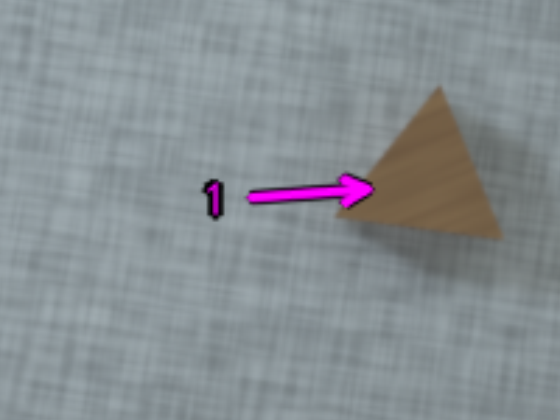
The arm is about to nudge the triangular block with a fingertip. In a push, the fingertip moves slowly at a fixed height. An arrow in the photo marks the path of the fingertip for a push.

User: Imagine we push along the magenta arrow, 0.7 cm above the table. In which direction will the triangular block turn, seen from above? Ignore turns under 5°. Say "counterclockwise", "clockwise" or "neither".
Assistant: counterclockwise
